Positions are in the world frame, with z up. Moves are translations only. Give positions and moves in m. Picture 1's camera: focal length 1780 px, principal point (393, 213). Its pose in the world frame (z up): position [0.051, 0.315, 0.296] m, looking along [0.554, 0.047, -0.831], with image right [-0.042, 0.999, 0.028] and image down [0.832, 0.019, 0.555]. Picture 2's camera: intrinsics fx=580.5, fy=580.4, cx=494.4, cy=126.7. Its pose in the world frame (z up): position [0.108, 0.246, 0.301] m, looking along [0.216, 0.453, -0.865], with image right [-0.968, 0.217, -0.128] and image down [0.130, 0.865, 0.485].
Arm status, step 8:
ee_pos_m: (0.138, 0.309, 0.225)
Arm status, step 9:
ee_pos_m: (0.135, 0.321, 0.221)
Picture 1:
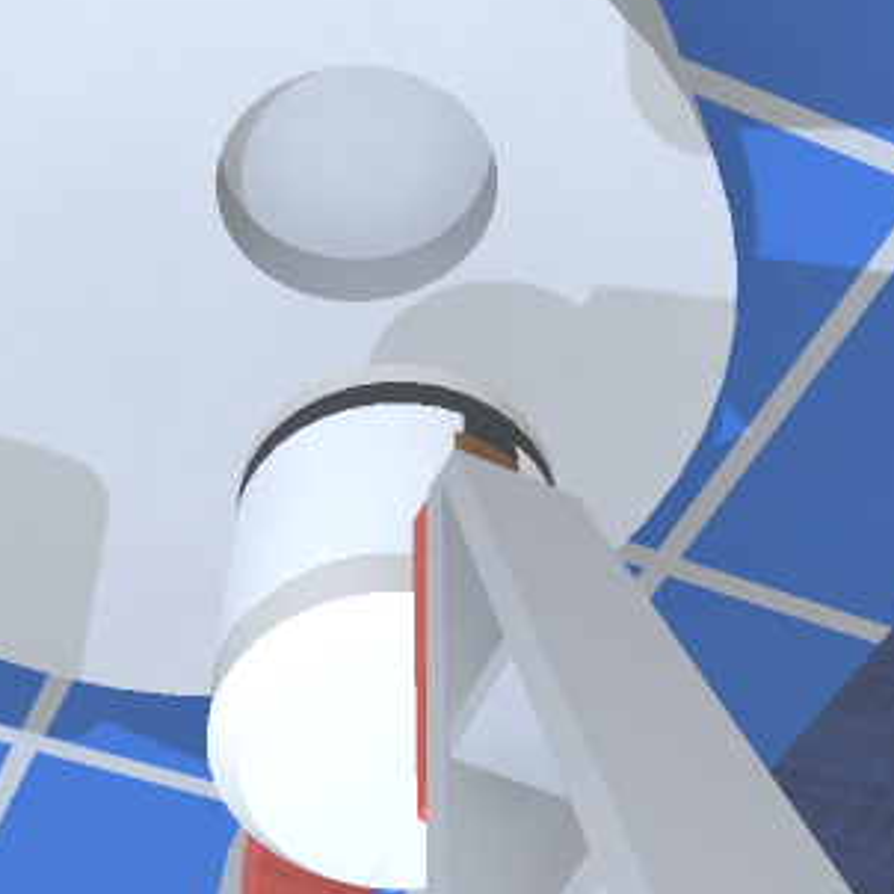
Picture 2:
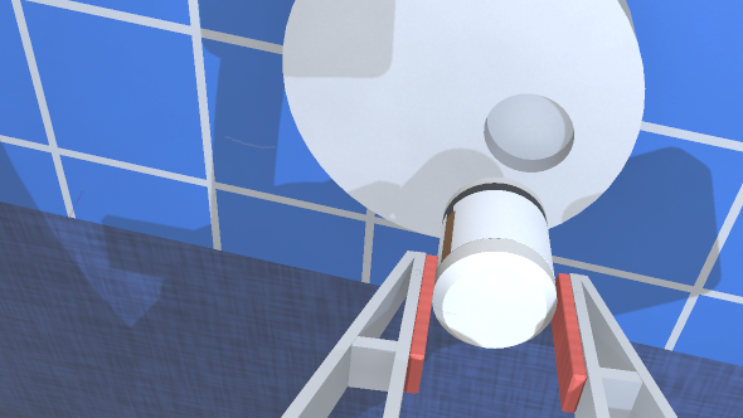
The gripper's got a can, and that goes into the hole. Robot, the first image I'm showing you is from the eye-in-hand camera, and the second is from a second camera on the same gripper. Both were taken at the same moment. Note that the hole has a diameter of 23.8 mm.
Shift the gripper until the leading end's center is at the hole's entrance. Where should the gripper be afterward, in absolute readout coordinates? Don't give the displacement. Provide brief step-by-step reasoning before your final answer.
Now at (0.135, 0.321, 0.221)
Move by (-0.006, -0.003, -0.030)
x: 0.135 - 0.006 = 0.129
y: 0.321 - 0.003 = 0.318
z: 0.221 - 0.030 = 0.191
Final answer: (0.129, 0.318, 0.191)
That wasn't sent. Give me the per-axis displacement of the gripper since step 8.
(-0.003, 0.012, -0.004)
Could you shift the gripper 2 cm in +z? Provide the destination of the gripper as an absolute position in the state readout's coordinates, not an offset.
(0.135, 0.321, 0.241)
